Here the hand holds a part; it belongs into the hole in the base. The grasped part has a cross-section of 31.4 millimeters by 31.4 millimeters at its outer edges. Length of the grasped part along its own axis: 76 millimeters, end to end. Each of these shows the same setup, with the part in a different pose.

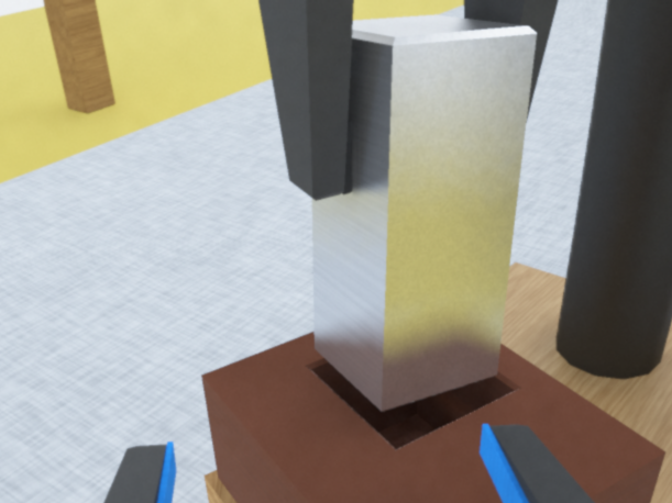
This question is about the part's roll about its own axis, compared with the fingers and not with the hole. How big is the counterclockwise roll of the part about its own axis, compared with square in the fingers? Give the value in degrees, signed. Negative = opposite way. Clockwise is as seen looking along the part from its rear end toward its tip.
0
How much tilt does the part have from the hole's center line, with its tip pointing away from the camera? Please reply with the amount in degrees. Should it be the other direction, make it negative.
-7
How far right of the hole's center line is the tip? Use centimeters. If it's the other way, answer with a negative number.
-0.19
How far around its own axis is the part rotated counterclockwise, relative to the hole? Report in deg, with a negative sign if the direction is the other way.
-5
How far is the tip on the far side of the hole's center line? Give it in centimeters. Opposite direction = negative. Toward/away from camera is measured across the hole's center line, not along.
0.09
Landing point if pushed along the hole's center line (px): (402, 373)
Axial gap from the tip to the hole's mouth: 0.25 cm

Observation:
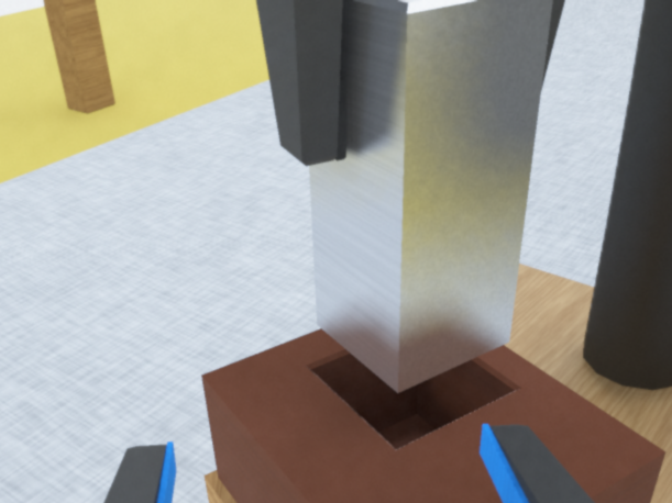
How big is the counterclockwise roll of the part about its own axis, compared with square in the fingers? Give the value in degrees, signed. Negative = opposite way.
8
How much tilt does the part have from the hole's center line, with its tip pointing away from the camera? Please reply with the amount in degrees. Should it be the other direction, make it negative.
0
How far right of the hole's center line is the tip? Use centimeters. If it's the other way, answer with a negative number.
-0.03
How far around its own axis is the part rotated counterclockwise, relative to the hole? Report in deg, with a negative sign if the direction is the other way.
0
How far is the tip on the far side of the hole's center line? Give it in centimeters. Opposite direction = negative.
-0.02
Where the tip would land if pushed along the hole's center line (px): (408, 377)
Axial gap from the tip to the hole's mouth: 1.17 cm

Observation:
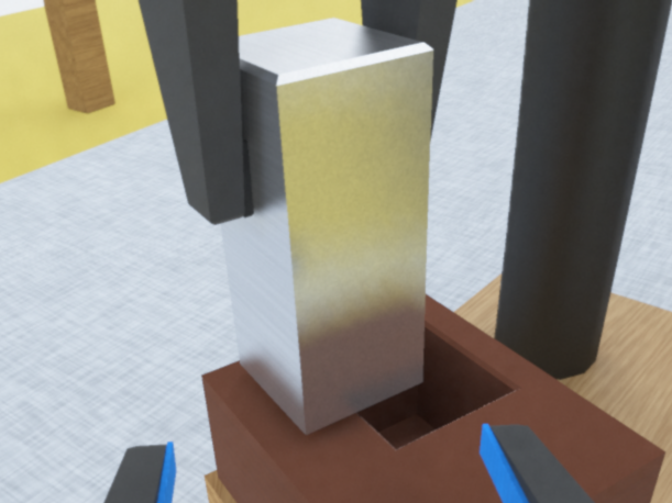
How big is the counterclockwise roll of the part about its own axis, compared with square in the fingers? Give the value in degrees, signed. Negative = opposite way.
0
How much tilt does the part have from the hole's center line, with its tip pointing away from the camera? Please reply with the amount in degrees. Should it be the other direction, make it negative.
0
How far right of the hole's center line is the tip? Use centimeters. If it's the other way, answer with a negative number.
-1.94
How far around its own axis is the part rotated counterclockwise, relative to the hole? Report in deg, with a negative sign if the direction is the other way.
-1
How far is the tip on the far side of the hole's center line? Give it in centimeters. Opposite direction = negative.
-0.30
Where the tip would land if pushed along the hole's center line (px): (329, 383)
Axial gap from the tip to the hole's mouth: 0.22 cm

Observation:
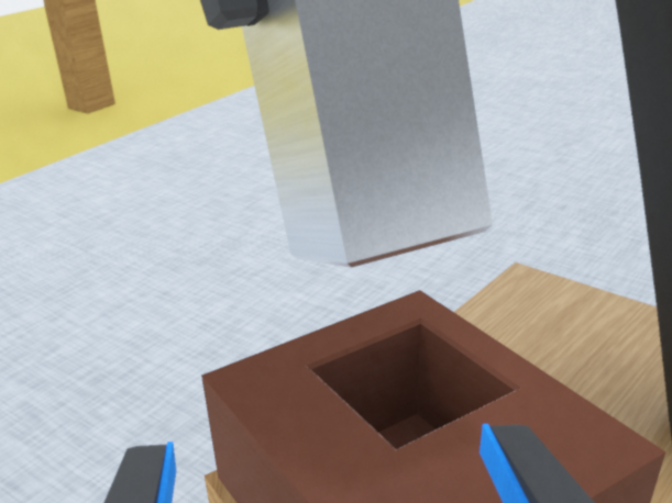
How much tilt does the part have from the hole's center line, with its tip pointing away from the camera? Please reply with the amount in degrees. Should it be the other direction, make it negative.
-20
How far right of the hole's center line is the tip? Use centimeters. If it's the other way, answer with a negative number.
-0.59
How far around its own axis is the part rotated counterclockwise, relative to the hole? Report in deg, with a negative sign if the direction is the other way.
-8
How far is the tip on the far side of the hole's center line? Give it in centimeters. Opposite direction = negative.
-0.54
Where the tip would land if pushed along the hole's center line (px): (384, 389)
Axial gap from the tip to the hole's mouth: 3.81 cm

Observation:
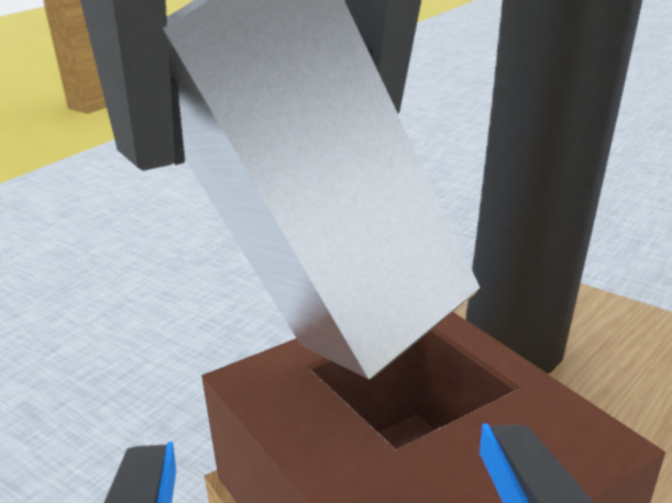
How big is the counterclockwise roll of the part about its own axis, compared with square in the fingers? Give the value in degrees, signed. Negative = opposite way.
-4
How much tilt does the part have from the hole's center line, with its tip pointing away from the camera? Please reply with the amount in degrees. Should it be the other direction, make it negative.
-3
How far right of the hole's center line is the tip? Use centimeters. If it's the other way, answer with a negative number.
-0.56
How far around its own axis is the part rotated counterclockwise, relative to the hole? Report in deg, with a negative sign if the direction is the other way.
0
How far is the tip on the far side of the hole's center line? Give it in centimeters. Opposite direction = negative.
-0.40
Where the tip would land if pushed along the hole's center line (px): (386, 386)
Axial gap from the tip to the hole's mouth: 1.82 cm

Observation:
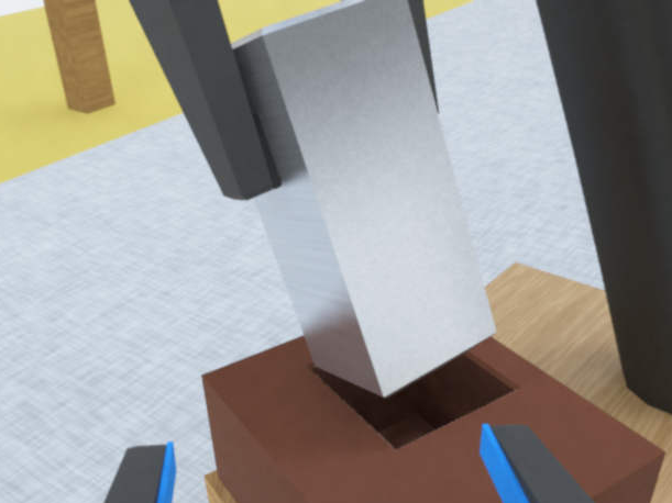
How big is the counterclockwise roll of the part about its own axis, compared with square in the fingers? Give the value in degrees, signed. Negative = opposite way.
0
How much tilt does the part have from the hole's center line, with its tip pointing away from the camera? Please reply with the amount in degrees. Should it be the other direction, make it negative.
-11
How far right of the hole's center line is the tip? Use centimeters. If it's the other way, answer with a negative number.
-0.19
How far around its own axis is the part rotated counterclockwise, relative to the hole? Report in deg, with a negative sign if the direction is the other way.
-1
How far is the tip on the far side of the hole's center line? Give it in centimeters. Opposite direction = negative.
-0.14
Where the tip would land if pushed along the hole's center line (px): (402, 379)
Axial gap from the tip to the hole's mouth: 0.75 cm
